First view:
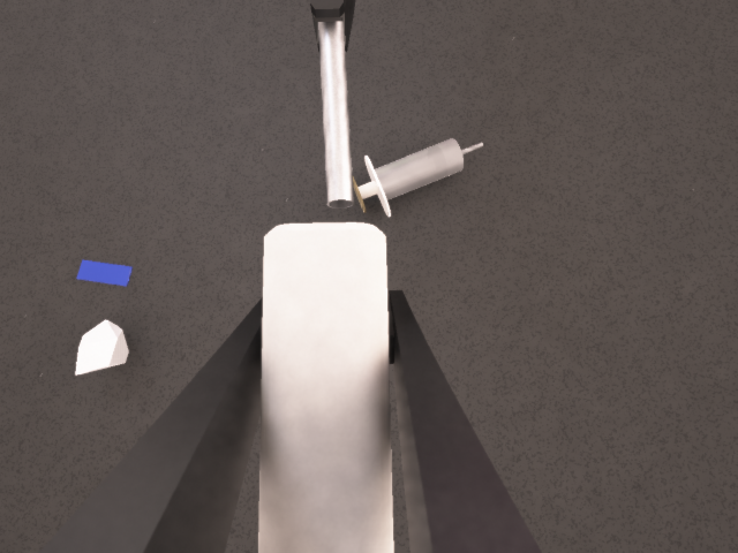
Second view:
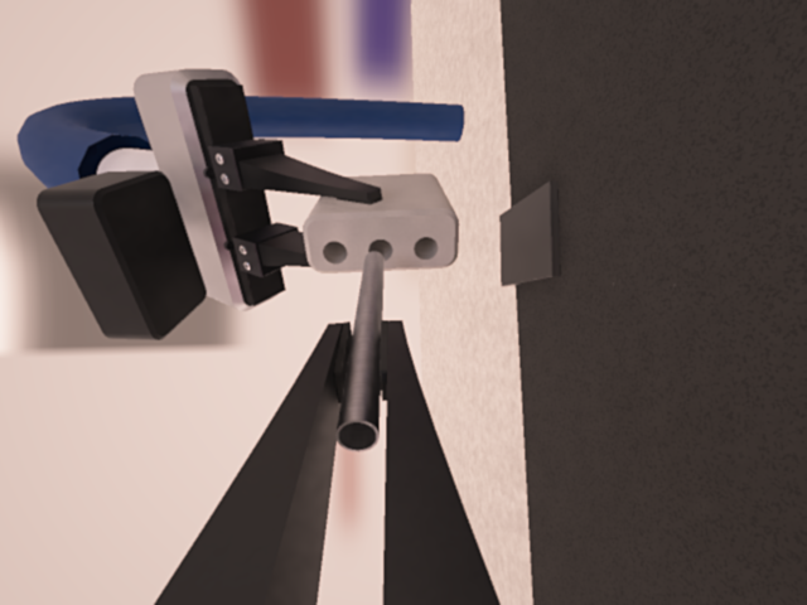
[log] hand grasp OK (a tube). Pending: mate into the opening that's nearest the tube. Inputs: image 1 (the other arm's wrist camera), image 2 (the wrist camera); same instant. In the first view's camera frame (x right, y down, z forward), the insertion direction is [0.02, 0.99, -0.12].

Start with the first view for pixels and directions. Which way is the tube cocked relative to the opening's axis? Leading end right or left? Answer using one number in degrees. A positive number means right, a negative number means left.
3
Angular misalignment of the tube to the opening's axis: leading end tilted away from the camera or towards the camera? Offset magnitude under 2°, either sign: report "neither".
neither
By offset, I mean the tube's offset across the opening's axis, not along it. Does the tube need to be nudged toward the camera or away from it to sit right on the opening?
Away from it
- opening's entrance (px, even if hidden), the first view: (345, 251)
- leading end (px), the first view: (340, 204)
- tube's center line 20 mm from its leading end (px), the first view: (336, 126)
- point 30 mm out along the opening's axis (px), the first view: (344, 134)
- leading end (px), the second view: (374, 261)
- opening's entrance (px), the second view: (380, 250)
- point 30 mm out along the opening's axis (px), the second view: (378, 290)
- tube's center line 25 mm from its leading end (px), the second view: (371, 294)
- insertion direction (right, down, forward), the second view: [-0.03, -0.49, 0.87]
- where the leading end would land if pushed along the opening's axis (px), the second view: (375, 248)
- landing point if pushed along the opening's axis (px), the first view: (341, 249)
